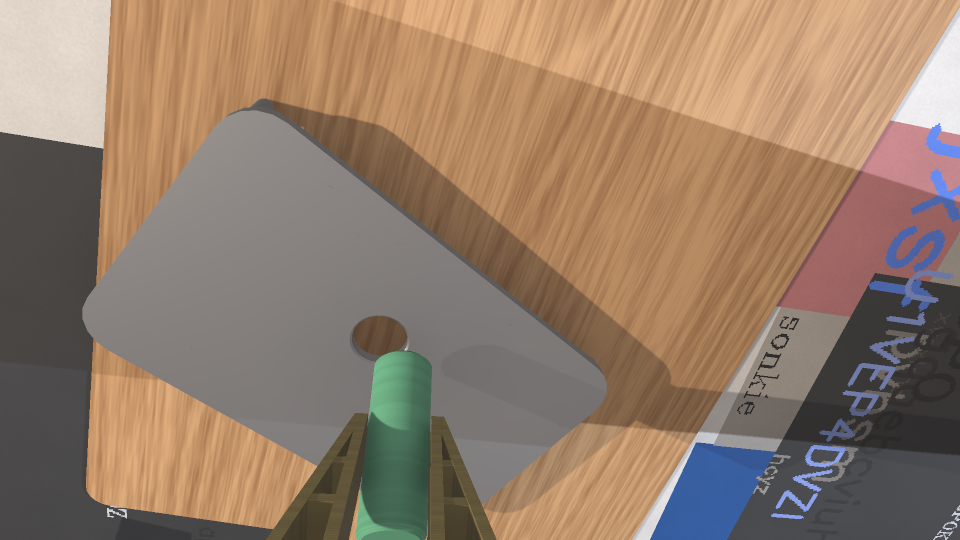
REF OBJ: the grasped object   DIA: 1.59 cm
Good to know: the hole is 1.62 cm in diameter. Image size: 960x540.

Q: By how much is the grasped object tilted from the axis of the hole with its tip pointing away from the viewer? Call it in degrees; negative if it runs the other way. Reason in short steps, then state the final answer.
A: If it were straight, the grasped object would be seen about 36° from end-on
It's seen about 55° from end-on
Its rear end leans 55 - 36 = 19° away from the viewer, so its tip points toward the viewer
Answer: -19
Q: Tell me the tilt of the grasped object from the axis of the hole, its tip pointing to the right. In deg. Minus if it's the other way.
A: 0
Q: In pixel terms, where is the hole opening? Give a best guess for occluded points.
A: (379, 340)
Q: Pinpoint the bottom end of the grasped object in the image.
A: (403, 364)
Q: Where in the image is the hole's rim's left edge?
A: (351, 338)
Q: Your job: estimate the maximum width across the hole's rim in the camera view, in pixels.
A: 56 px
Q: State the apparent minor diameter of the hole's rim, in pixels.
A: 46 px
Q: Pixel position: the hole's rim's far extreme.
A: (378, 363)
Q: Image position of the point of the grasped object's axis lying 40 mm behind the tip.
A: (393, 507)
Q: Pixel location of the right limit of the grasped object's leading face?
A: (427, 366)
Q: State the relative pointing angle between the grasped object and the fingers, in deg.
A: 34°
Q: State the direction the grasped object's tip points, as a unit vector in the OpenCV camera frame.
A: [-0.03, -0.72, 0.69]
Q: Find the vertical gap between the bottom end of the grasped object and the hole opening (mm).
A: 10.5 mm
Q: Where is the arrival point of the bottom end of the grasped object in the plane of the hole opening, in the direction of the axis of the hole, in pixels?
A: (404, 343)
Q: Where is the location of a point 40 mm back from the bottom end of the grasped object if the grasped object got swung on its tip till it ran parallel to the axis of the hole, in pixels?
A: (398, 473)
